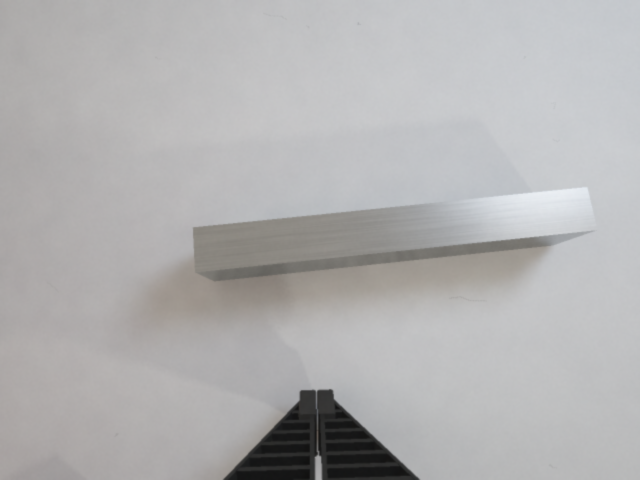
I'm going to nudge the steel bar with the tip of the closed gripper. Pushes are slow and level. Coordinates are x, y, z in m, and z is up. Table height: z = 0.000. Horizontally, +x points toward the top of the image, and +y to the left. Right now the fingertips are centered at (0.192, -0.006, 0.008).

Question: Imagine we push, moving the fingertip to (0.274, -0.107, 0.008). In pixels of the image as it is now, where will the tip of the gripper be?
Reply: (542, 216)

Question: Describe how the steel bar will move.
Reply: It slides, and turns counterclockwise by about 10° (seen from above).

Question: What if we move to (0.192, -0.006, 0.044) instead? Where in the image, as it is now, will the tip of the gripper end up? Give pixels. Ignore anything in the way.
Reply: (317, 430)

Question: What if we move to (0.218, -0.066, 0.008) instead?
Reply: (459, 343)

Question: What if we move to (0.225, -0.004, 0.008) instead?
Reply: (312, 327)
